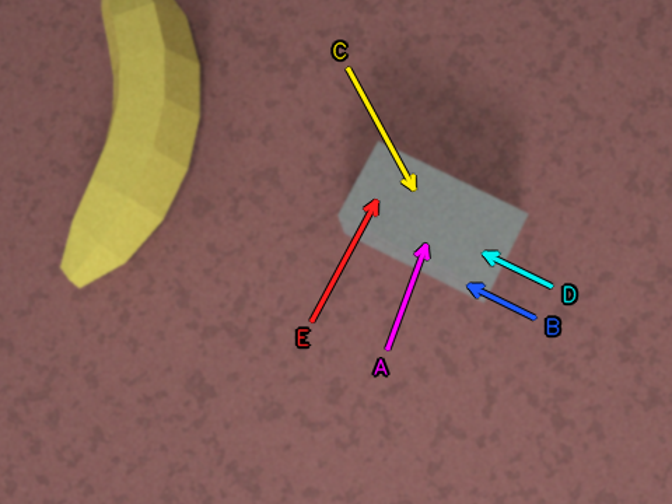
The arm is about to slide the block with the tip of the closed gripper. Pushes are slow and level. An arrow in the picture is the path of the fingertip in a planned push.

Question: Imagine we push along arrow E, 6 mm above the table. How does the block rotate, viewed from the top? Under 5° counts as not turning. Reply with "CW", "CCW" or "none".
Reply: CW
